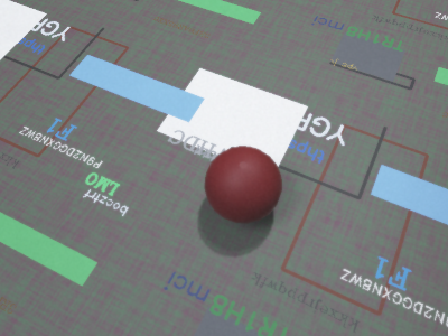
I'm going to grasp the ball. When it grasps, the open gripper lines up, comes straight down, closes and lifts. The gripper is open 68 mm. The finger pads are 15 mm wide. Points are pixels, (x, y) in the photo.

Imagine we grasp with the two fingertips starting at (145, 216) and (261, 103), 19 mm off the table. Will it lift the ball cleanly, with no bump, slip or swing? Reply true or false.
false
